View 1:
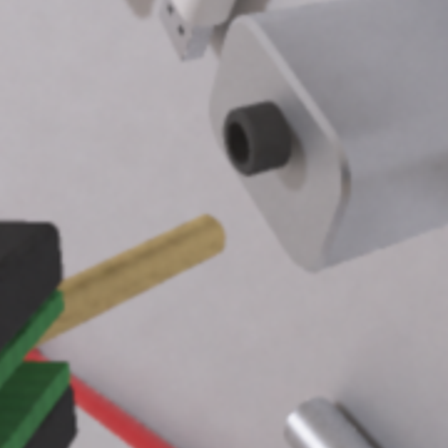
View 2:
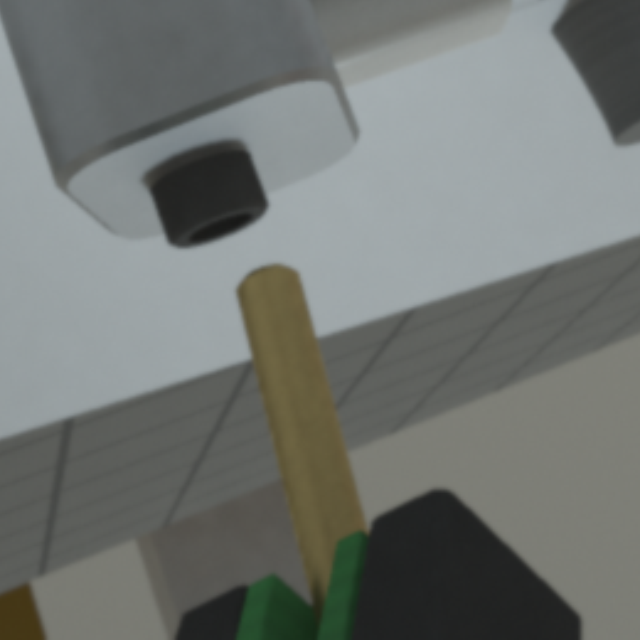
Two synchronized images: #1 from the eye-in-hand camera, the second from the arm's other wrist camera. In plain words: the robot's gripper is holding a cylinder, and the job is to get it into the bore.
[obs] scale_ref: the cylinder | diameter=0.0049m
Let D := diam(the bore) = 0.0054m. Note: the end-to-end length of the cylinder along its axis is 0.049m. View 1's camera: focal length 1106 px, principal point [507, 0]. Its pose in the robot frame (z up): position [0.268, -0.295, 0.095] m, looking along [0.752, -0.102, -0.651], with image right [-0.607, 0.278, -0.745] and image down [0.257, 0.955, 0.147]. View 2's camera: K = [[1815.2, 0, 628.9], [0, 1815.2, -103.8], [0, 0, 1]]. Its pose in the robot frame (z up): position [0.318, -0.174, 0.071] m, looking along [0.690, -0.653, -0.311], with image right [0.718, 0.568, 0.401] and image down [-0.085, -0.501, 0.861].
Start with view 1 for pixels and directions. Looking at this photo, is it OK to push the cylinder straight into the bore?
No. Tilt the cylinder's tail end 7° up in the image and 11° away from the camera, pivoting on its tip. Move the cylinder 9.2 mm up in the image and 3.3 mm away from the camera. Then slide it straight in.
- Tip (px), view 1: [215, 231]
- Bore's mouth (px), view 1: [238, 143]
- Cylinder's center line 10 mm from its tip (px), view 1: [142, 267]
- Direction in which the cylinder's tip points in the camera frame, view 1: [0.58, -0.22, 0.79]
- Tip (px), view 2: [265, 274]
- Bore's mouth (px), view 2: [220, 228]
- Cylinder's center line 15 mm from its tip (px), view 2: [314, 465]
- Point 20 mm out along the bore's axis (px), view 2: [306, 466]
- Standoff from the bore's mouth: 6.9 mm
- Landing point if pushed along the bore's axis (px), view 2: [234, 190]
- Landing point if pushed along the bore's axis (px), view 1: [269, 215]
